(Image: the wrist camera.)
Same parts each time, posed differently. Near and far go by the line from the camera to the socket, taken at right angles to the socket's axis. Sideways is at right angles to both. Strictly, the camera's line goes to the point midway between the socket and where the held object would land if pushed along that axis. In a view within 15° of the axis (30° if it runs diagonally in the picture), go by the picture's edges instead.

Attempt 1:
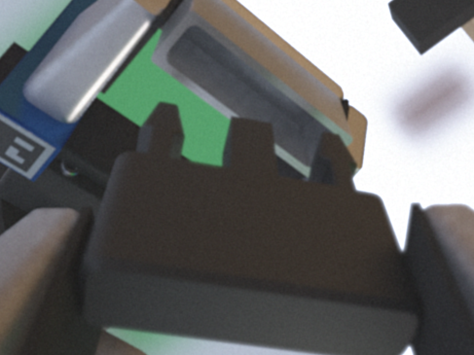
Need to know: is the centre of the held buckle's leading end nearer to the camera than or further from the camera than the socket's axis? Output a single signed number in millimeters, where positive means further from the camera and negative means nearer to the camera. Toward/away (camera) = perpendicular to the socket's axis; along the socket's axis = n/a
+2
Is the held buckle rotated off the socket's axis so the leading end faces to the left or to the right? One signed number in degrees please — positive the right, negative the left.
-1
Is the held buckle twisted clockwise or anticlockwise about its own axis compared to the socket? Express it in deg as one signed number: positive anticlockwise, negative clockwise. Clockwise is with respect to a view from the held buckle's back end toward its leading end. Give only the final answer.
+28
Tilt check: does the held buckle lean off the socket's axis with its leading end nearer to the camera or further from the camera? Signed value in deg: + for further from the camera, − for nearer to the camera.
-2
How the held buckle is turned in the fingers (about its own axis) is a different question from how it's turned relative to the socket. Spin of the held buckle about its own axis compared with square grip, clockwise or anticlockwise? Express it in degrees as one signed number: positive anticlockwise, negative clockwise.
-13
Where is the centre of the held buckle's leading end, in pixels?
(246, 137)
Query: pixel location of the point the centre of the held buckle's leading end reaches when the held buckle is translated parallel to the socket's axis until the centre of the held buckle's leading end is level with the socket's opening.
(246, 110)
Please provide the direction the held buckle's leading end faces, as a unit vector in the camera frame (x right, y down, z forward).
[-0.03, -0.51, 0.86]

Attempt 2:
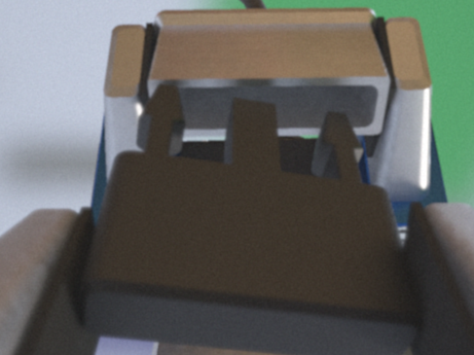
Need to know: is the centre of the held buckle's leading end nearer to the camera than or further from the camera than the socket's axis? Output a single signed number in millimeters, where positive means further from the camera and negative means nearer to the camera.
0
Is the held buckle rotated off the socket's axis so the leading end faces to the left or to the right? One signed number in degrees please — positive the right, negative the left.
0
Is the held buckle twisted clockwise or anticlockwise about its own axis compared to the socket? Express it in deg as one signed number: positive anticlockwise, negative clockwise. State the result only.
-12
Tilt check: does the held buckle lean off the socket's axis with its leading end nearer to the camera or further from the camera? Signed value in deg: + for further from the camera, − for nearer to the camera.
0
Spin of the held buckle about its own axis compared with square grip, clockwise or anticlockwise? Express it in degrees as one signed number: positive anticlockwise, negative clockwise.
-12
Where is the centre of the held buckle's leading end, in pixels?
(250, 117)
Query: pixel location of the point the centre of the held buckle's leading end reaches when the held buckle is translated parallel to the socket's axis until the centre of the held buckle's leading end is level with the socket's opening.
(250, 109)
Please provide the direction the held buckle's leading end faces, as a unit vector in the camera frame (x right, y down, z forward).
[-0.01, -0.63, 0.77]

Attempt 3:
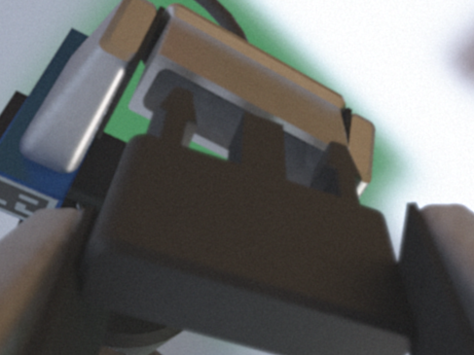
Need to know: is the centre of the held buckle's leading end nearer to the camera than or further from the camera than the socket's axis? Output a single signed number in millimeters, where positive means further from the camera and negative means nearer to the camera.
-2
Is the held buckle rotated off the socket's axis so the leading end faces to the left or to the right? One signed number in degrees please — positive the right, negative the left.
0
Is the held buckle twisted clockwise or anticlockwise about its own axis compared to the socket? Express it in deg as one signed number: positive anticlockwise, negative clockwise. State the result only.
+10
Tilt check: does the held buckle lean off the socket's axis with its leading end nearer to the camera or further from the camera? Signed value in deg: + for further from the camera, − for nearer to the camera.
0
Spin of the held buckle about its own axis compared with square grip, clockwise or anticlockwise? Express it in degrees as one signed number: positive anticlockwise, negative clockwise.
-22
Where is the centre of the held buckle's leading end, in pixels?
(255, 134)
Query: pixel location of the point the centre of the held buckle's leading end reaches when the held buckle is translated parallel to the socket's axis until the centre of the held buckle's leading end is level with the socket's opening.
(255, 123)
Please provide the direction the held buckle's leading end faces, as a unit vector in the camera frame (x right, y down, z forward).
[0.02, -0.52, 0.85]

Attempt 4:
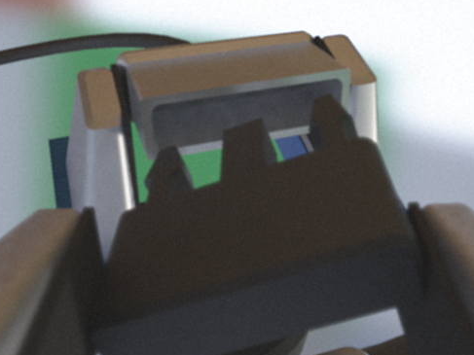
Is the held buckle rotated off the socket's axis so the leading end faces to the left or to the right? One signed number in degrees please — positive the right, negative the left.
+17
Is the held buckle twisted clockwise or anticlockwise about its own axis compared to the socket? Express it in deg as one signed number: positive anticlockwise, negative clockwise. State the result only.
+20
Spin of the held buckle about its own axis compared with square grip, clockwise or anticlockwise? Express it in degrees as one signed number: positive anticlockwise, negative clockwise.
+20
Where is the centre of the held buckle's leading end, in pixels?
(250, 140)
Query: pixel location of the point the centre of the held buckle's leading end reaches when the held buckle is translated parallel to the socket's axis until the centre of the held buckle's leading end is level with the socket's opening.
(237, 123)
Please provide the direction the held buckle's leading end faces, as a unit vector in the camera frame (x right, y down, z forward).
[-0.01, -0.48, 0.88]

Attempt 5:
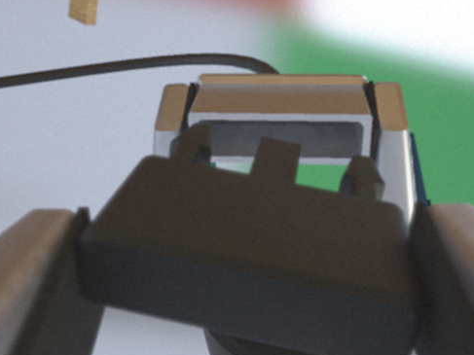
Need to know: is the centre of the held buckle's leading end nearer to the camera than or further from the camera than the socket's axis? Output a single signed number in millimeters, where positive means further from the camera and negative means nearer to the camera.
-8
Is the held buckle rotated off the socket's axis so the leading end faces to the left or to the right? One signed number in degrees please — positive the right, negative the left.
+5
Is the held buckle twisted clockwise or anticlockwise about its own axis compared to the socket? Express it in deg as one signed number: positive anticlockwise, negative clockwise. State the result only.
-9
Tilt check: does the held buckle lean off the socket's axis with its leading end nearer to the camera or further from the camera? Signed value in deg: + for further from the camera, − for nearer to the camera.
+4
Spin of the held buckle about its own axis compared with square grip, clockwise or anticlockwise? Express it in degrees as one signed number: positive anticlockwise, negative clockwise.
-9
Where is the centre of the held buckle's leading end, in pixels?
(278, 159)
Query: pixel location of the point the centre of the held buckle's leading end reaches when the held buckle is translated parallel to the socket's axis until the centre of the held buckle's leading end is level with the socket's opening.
(281, 105)
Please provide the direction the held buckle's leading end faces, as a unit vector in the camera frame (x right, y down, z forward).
[0.15, -0.36, 0.92]

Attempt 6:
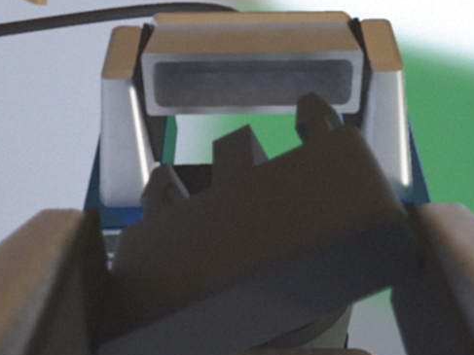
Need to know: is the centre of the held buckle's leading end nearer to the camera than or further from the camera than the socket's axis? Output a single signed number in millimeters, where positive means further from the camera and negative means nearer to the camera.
+8
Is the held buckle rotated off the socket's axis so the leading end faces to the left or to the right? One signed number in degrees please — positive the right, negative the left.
-3
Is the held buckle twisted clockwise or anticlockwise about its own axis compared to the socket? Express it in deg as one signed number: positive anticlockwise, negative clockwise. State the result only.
+26
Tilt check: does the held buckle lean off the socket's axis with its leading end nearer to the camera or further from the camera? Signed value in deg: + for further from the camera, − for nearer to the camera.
+2
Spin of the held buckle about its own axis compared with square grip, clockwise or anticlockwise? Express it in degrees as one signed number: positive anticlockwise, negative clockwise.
+26
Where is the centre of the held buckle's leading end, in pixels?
(240, 148)
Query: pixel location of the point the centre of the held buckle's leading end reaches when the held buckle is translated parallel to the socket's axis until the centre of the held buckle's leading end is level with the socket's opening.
(241, 122)
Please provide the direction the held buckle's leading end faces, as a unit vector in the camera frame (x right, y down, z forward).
[-0.06, -0.43, 0.90]

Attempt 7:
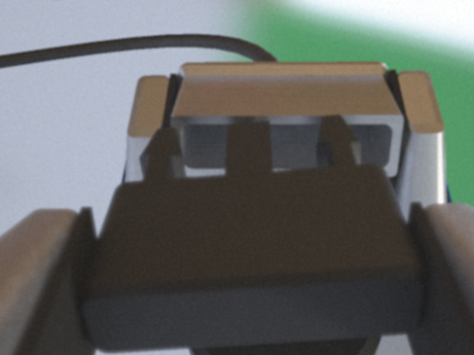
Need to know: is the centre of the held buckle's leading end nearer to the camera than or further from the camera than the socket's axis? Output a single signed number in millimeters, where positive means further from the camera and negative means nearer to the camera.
-2
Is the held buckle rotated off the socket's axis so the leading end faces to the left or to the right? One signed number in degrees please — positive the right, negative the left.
-1
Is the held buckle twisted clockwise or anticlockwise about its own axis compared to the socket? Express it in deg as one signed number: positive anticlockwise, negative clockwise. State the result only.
+4
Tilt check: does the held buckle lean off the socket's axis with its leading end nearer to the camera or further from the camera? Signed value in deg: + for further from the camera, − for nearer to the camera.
-1
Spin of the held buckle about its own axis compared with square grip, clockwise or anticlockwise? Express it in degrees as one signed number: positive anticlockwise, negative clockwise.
+4
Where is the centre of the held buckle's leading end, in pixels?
(250, 140)
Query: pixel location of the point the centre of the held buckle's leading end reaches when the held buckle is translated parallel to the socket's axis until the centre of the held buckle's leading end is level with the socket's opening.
(250, 138)
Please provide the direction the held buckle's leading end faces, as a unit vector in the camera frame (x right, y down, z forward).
[-0.01, -0.48, 0.88]

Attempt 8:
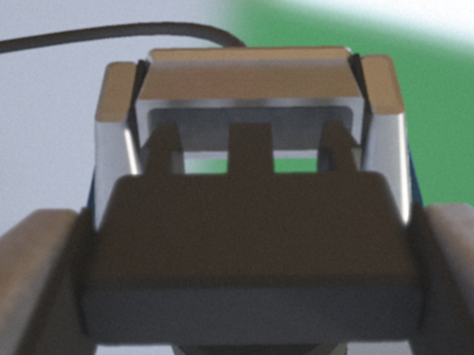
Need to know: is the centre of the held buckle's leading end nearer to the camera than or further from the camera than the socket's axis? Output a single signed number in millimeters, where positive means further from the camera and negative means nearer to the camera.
0
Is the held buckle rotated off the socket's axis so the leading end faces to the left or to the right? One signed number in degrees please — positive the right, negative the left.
0
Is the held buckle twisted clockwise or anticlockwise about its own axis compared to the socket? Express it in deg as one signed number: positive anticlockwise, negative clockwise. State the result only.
0
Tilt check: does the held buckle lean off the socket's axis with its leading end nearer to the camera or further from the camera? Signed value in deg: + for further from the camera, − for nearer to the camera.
0
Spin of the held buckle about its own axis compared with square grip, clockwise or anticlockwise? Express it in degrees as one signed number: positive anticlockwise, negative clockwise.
0
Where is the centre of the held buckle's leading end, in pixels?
(250, 140)
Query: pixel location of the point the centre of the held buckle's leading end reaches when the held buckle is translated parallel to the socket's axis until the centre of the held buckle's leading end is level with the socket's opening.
(250, 129)
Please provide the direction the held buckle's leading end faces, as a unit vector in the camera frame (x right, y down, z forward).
[-0.01, -0.48, 0.88]
